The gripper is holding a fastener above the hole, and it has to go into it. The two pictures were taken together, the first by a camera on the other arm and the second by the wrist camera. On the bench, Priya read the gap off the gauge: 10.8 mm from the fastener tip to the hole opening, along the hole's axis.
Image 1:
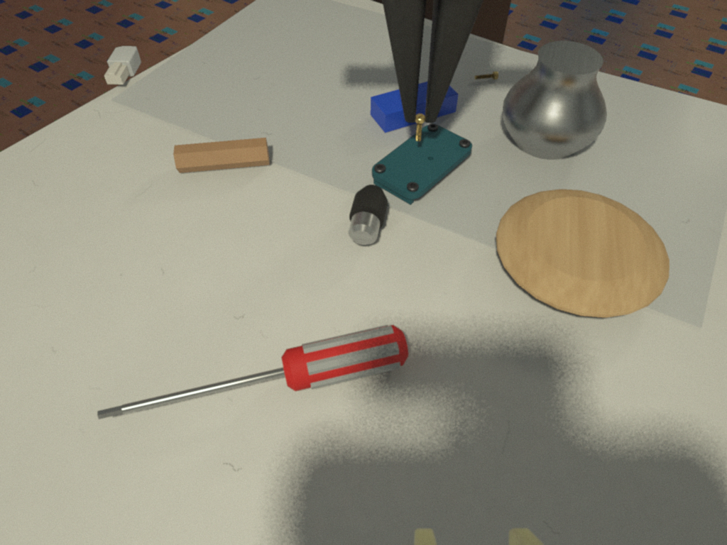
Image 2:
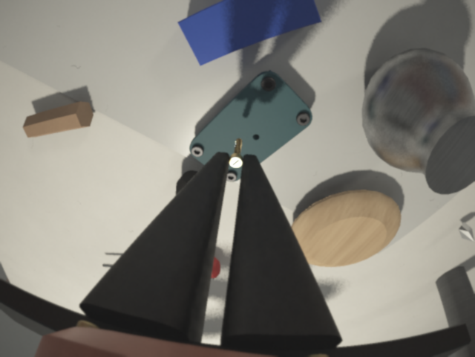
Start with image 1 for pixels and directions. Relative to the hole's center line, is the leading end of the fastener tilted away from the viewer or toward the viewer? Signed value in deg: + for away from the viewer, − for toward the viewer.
+2

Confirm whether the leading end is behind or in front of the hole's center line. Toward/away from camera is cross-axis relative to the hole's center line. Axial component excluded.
Behind

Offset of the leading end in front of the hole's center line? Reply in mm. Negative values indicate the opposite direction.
-2.8
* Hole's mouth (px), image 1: [430, 158]
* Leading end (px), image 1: [418, 139]
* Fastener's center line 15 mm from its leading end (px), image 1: [420, 119]
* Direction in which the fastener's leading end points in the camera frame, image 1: [0.01, 0.62, 0.79]
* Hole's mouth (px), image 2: [256, 137]
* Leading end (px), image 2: [239, 140]
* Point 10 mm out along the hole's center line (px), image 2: [255, 147]
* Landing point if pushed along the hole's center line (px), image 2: [240, 129]
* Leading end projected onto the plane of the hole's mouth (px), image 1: [416, 154]
